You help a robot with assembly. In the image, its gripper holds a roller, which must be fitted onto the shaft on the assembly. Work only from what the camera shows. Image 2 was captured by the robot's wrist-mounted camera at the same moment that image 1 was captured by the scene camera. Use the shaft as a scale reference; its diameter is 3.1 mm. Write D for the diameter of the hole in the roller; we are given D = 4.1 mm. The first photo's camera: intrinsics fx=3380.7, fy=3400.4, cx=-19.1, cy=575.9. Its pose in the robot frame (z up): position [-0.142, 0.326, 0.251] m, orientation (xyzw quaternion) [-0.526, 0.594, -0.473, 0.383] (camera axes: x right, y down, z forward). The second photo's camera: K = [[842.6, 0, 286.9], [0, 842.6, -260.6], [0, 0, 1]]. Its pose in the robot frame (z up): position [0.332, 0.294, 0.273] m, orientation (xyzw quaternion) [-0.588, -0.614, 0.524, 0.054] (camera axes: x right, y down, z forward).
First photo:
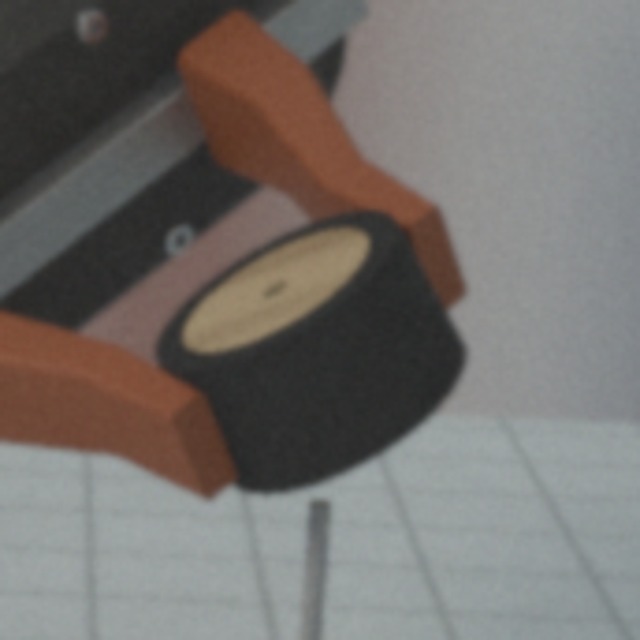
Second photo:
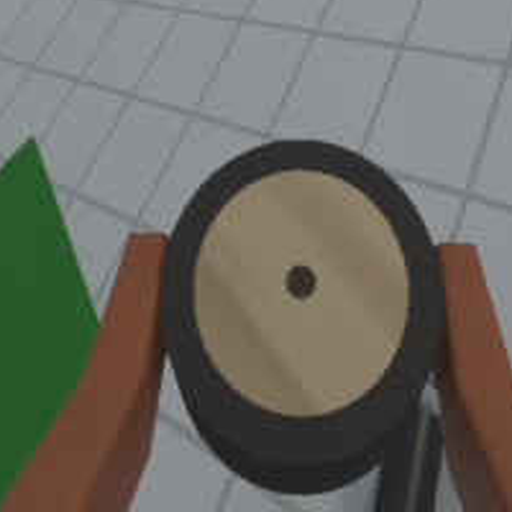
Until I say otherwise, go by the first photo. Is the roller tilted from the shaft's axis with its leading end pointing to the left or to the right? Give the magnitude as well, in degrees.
31° right

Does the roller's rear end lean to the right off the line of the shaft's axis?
No
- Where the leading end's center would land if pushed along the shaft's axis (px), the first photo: (341, 498)
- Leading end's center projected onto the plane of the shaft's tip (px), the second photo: (341, 359)

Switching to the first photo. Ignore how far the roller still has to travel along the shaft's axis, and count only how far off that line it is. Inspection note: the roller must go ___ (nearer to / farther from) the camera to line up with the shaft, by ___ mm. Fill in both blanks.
Nearer to, 3 mm

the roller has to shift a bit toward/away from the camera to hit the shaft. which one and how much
toward, 3 mm
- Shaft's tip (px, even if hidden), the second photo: (363, 348)
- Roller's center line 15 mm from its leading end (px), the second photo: (300, 297)
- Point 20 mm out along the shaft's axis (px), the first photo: (330, 360)
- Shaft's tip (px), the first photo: (320, 502)
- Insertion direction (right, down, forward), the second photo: [0.55, 0.71, 0.45]
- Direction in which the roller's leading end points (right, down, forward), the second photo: [0.00, 0.76, 0.65]
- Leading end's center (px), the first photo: (347, 415)
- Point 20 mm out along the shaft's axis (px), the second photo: (293, 295)

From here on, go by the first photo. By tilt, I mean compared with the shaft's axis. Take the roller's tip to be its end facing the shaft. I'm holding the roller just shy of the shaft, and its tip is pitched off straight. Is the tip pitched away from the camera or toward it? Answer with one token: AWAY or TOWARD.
AWAY

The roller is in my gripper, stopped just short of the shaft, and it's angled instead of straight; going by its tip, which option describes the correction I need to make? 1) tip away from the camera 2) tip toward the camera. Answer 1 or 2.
2
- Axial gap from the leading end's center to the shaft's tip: 12 mm

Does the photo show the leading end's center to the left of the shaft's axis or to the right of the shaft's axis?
Right
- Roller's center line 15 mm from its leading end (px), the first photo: (296, 327)
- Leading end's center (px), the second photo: (300, 329)

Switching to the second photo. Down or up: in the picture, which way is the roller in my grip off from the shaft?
down

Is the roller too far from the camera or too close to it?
Too far from the camera, by 3 mm.

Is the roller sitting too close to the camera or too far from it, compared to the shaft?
Too far
